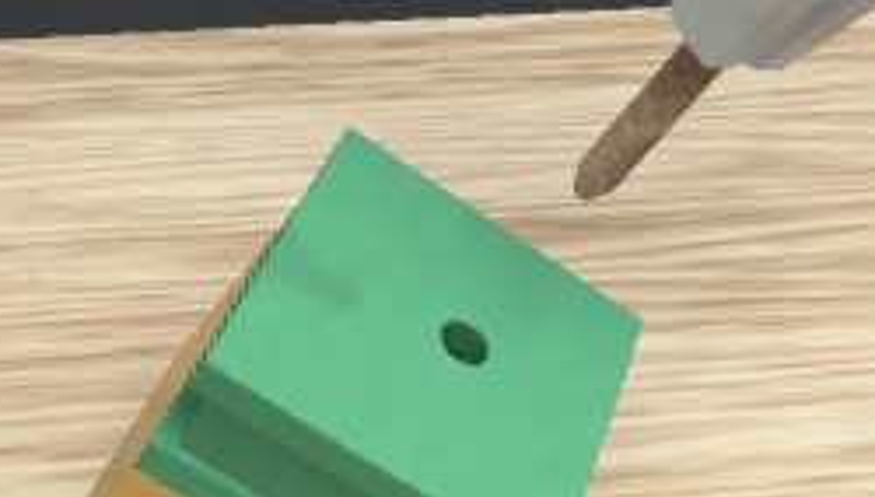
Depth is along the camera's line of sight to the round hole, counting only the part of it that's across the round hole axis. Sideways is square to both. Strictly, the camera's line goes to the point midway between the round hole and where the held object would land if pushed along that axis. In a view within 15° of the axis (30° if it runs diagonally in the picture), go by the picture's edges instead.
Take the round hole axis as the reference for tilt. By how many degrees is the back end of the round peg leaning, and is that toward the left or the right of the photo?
2°, toward the right.
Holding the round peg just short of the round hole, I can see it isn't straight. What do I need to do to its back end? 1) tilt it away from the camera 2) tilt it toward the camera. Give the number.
2
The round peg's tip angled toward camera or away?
toward
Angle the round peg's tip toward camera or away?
away
